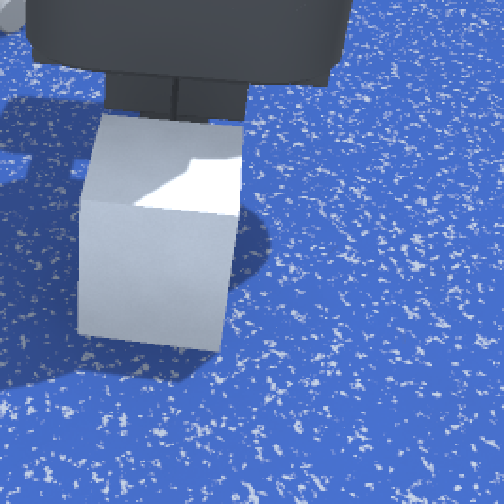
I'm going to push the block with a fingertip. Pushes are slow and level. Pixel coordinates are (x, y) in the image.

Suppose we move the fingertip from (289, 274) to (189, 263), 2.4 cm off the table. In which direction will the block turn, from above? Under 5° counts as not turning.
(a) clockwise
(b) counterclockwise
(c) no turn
a

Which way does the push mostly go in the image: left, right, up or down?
left
